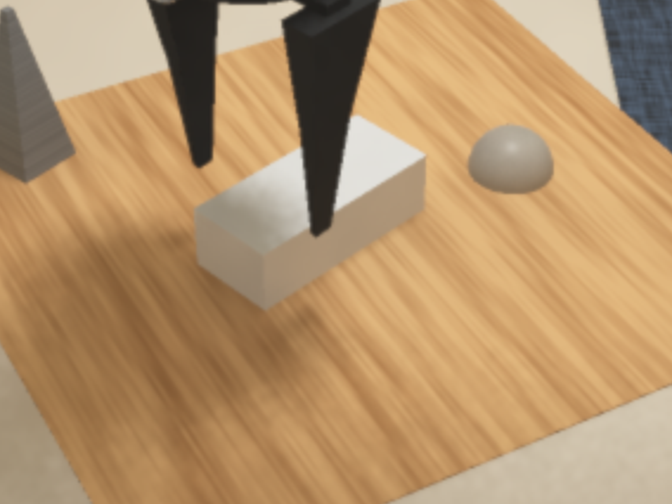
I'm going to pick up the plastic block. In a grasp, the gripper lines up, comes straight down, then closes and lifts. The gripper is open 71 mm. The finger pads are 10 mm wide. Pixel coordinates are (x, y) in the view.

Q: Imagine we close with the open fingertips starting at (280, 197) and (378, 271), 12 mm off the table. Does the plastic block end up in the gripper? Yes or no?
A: No
